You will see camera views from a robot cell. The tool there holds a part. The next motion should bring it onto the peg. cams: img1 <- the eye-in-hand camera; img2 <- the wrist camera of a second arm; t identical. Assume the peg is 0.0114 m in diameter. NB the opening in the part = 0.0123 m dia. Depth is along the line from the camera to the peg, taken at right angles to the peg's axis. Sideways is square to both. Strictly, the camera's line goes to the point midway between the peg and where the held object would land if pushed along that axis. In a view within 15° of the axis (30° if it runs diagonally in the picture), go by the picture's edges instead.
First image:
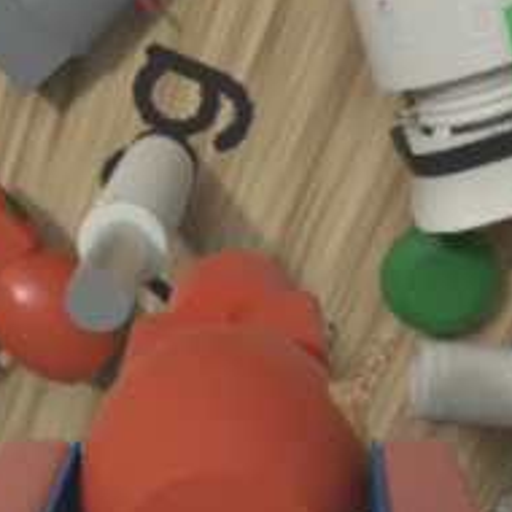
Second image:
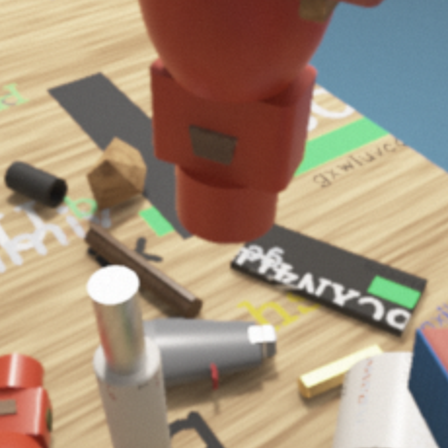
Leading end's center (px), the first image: (235, 312)
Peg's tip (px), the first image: (97, 301)
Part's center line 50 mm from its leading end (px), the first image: (224, 489)
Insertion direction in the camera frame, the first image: [-0.04, -0.41, 0.91]
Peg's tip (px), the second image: (112, 284)
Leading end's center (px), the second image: (226, 211)
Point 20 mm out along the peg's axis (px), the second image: (101, 220)
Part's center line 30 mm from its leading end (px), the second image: (232, 72)
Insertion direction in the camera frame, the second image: [0.01, 0.69, 0.72]
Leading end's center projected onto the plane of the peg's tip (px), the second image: (226, 304)
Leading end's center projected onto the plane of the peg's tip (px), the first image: (244, 250)

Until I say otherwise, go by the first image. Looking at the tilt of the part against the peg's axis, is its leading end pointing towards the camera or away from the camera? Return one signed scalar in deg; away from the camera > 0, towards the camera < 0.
1

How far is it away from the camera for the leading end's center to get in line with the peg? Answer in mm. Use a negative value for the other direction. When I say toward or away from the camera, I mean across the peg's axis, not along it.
17.2

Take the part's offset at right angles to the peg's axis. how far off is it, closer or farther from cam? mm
closer, 17.2 mm

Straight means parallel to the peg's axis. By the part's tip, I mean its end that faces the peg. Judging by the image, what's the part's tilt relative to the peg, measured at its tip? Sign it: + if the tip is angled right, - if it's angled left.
-2°

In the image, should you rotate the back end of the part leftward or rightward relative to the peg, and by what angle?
Leftward, 2°
